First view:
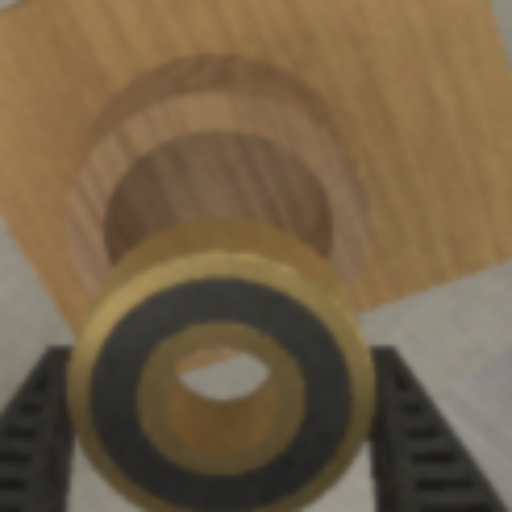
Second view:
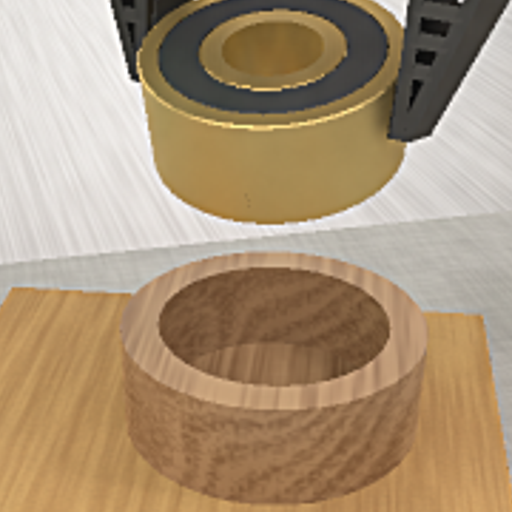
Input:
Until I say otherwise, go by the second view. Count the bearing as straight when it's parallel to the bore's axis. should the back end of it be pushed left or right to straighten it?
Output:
right
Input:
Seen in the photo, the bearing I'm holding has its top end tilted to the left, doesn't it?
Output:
Yes
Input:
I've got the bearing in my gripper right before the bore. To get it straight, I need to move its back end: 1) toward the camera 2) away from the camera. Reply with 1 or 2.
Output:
2
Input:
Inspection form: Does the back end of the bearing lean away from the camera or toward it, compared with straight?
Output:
The back end leans 14° toward the camera.
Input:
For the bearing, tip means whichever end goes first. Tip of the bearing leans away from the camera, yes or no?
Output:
Yes
